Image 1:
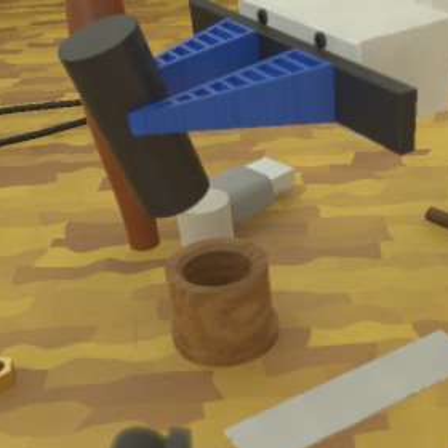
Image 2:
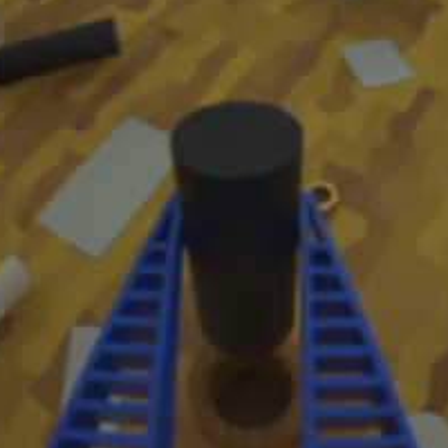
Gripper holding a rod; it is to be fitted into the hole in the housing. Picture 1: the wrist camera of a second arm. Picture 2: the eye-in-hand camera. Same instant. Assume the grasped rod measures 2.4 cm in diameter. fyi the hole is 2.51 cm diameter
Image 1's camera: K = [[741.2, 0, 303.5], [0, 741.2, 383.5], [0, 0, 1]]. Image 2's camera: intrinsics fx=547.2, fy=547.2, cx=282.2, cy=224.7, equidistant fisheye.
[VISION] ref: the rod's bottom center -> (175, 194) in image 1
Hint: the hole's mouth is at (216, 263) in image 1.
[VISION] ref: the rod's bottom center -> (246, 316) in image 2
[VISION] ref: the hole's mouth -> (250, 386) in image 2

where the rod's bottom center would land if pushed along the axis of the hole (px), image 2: (252, 351)
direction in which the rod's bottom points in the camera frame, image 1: [0.28, 0.62, 0.73]
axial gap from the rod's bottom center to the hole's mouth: 30 mm

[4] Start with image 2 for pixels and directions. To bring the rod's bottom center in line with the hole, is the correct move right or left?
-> left

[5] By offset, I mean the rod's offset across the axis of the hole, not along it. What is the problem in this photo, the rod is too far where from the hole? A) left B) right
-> B
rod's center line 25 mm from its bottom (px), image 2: (242, 246)
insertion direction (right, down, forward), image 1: [0.05, 0.75, 0.66]
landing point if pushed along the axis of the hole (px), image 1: (189, 273)
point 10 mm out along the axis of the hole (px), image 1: (212, 239)
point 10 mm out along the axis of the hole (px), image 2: (248, 377)
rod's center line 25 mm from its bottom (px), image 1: (142, 127)

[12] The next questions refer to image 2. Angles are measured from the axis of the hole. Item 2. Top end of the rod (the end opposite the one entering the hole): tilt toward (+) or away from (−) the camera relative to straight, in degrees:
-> -15.3°

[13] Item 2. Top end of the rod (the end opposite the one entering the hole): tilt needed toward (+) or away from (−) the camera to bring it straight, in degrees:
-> 15.3°
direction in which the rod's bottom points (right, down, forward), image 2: [-0.01, 0.72, 0.70]

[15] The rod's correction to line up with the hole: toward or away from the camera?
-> Toward

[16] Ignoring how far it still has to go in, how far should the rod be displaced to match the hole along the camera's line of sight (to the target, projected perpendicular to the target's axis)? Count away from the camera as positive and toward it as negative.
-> -10 mm

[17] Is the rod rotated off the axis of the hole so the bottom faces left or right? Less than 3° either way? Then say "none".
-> left

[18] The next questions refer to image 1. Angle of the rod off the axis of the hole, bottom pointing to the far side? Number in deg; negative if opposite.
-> +5.5
